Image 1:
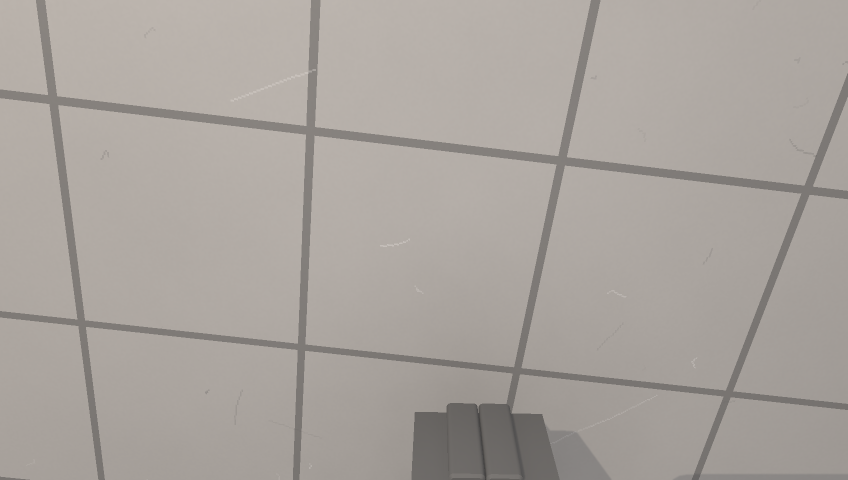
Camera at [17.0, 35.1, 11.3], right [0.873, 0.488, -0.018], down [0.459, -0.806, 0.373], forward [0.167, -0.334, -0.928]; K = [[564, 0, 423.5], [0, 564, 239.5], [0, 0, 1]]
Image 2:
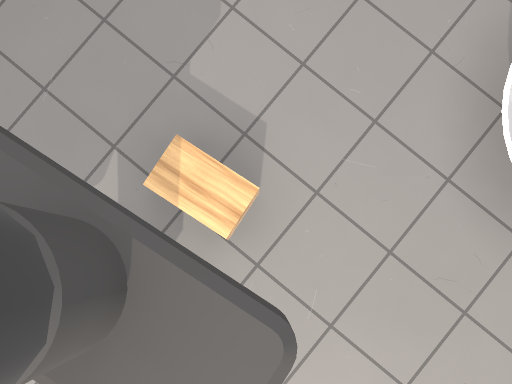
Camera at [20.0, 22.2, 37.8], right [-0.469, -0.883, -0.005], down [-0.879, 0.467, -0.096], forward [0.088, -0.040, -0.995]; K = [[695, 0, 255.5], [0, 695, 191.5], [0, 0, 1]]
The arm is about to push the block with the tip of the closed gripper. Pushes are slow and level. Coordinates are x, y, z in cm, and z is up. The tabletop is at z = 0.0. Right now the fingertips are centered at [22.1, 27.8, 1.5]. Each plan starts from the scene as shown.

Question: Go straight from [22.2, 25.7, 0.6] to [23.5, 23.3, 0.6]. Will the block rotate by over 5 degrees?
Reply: Yes

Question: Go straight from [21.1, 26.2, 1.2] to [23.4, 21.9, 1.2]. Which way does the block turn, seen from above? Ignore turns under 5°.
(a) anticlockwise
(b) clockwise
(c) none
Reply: a

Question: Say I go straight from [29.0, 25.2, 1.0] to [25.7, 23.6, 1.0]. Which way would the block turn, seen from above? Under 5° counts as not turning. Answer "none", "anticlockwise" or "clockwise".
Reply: none

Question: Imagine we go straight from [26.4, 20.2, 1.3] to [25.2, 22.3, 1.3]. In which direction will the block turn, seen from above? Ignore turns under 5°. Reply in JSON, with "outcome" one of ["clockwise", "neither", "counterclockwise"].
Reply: {"outcome": "neither"}

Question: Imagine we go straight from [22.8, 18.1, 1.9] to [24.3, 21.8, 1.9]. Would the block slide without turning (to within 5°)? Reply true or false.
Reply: false

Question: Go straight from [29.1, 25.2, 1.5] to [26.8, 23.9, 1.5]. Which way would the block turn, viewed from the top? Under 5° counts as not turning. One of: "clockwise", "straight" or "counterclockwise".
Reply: straight

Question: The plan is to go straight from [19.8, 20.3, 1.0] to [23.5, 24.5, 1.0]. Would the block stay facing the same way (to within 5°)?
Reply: No.

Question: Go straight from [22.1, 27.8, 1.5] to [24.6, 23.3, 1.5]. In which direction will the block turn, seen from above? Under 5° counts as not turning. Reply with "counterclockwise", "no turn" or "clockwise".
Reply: no turn

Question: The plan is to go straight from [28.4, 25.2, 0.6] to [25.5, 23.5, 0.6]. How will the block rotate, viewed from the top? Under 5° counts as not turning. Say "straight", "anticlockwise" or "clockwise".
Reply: straight

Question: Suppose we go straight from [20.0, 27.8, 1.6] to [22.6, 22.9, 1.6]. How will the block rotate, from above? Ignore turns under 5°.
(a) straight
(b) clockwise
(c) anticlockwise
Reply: c

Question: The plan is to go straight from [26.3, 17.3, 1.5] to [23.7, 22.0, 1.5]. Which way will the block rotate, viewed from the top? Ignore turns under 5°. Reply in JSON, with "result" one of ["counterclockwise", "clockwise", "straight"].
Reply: {"result": "clockwise"}

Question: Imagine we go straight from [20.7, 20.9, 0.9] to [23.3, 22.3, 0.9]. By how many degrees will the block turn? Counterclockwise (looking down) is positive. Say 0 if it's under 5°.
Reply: 0

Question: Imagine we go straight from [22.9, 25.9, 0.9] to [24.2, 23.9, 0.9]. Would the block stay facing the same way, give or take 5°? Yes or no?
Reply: Yes
